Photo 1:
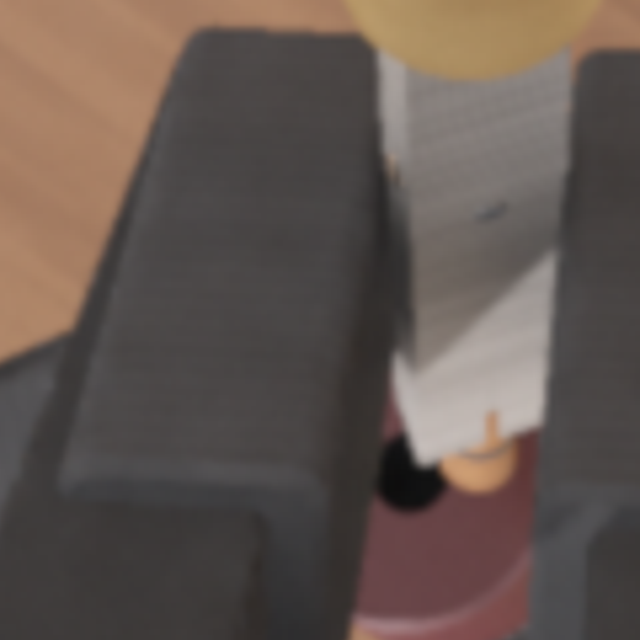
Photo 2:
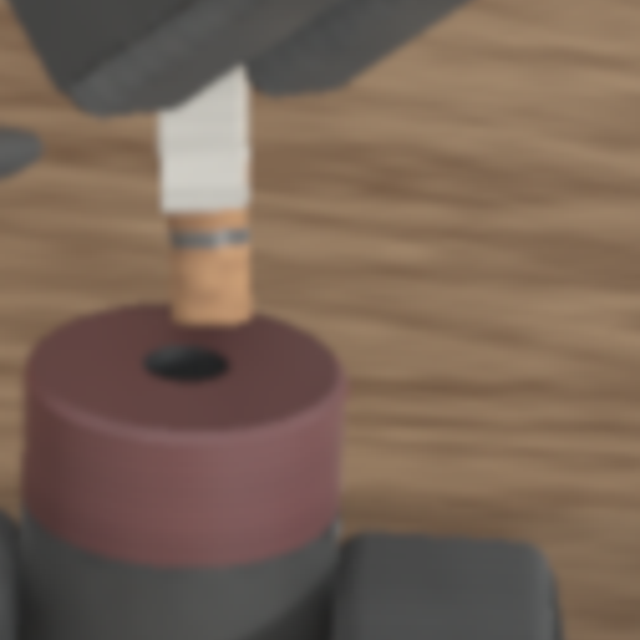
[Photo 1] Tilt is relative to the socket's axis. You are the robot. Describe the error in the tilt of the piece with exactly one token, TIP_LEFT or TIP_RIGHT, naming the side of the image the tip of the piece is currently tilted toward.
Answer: TIP_LEFT
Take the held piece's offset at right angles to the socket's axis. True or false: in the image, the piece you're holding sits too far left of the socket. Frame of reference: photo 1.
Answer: False
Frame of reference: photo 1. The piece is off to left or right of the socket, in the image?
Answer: Right
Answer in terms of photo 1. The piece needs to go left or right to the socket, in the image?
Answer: Left
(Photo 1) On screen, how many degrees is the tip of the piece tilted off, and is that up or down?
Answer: 12°, down
